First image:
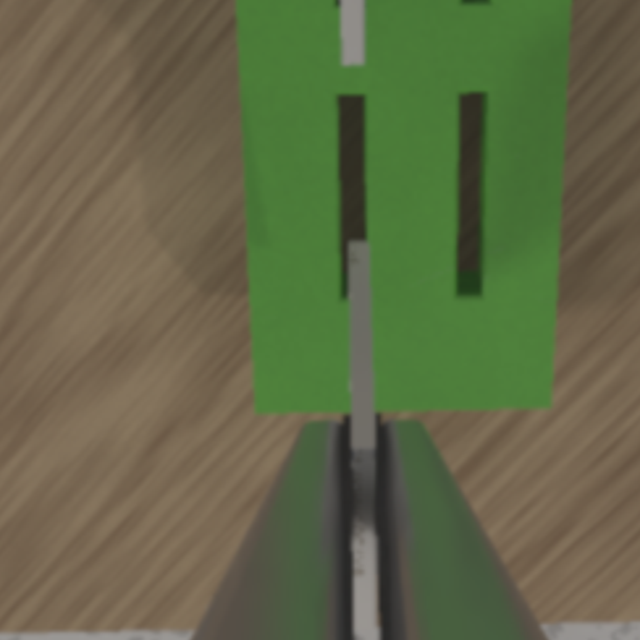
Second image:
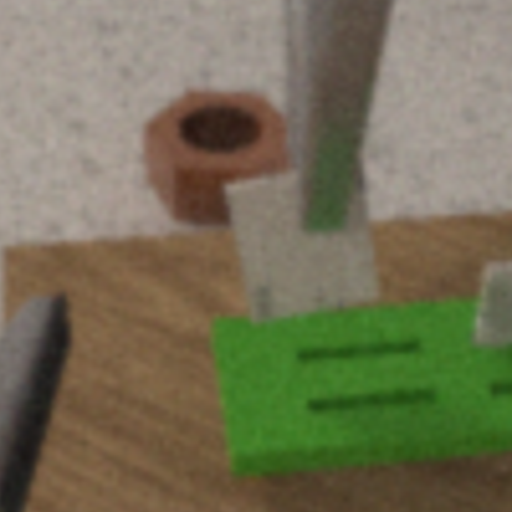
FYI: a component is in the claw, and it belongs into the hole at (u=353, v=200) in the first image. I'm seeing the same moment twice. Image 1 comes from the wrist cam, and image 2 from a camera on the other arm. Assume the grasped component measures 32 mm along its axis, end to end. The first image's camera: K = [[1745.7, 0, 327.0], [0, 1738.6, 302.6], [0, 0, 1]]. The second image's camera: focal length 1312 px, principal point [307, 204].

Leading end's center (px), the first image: [359, 331]
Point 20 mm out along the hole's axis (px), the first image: [356, 282]
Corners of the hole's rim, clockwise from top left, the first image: [337, 95], [365, 95], [367, 298], [341, 298]
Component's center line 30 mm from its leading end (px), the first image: [364, 528]
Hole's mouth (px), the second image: [361, 349]
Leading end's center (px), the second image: [314, 308]
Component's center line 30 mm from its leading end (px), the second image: [295, 183]
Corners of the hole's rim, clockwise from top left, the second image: [296, 349], [421, 339], [425, 350], [299, 360]
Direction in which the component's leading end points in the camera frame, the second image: [0.12, 0.77, 0.63]
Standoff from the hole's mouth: 1.25 cm
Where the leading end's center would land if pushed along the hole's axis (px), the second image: [311, 355]
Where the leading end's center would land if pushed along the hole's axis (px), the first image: [357, 278]
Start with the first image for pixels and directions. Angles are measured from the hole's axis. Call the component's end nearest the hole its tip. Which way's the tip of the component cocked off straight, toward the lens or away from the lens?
Toward
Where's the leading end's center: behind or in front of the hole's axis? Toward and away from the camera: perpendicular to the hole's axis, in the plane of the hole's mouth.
Behind
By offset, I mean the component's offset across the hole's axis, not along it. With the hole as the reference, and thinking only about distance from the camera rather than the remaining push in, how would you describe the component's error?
Further from the camera than the target
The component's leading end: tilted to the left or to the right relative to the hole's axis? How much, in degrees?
Right, 1°
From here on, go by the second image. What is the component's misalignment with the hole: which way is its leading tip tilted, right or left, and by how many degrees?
Right, 9 degrees
